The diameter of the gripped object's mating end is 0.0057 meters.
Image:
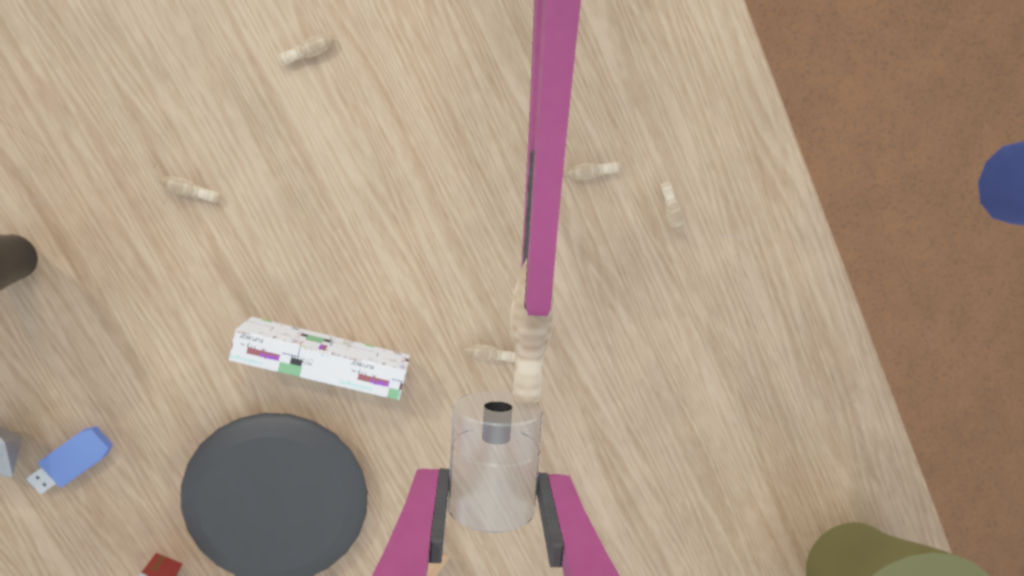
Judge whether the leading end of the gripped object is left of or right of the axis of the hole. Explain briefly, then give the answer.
Tip at [526, 399], hole at [498, 406]
Gap along the axis ≈ 2.0 mm
Pushed straight in, it lands at [525, 408]
Its miss has a component of 27.5 px right
Scale that way ≈ 4.78 px/mm
Offset = 27.5 / 4.78 = 5.8 mm
Answer: right
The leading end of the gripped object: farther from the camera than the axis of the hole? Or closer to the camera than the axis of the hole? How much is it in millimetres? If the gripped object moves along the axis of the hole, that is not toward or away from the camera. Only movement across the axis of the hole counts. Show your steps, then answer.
Tip at [526, 399], hole at [498, 406]
Gap along the axis ≈ 2.0 mm
Pushed straight in, it lands at [525, 408]
Its miss has a component of 0.1 px closer to the camera
Scale that way ≈ 1.75 px/mm
Offset = 0.1 / 1.75 = 0.1 mm
Answer: 0.1 mm closer
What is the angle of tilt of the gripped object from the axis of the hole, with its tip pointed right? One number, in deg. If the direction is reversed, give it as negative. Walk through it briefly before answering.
Tip at [526, 399]
10 mm back along its center line: [529, 353]
If it were straight, that would be at [529, 353]
The difference has a component of 0.2 px left
At about 4.86 px/mm, that's 0.2 / 4.86 = 0.0 mm
Its rear end leans asin(0.0 / 10) = 0° that way
Answer: 0
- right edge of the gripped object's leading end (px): [537, 400]
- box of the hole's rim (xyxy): [484, 401, 512, 411]
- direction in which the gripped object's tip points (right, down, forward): [-0.06, 0.98, 0.20]
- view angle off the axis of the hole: 69°
